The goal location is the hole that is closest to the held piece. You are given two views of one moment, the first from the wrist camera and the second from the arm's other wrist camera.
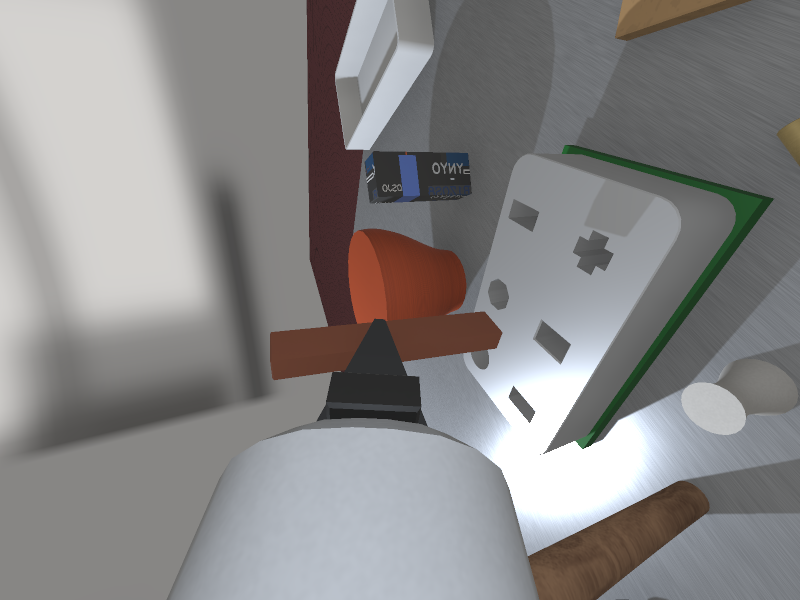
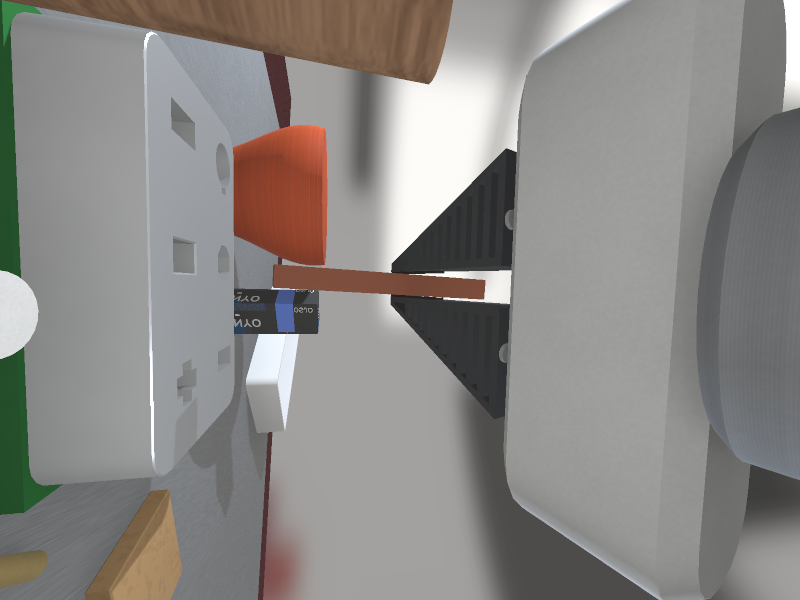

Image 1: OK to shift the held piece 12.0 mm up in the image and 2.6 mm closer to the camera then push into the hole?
Not yet. That move goes the wrong way. Swing the held piece's back end 5° down in the image, pivoting on its tip. Move the held piece 12.0 mm down in the image and 2.6 mm closer to the camera. Then slide it straight in.
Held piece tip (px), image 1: [491, 329]
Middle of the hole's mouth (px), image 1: [550, 341]
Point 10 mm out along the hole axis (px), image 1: [534, 345]
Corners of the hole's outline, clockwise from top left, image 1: [541, 320], [569, 344], [560, 362], [534, 338]
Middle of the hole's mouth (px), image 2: [185, 257]
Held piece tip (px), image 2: [274, 276]
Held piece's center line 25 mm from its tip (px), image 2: [334, 280]
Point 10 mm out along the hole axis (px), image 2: [215, 258]
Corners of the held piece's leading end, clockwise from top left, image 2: [273, 265], [276, 266], [275, 286], [272, 286]
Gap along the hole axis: 29.4 mm
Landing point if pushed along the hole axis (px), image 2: [197, 274]
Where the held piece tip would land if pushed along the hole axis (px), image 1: [539, 318]
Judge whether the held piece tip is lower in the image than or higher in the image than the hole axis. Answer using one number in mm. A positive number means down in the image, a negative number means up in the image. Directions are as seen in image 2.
6.4
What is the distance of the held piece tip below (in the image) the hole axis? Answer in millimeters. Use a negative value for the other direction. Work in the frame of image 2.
6.4
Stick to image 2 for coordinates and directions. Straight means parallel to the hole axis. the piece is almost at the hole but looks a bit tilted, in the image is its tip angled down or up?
its tip is angled up.
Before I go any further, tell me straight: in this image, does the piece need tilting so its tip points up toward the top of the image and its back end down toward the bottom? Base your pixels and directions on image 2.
No
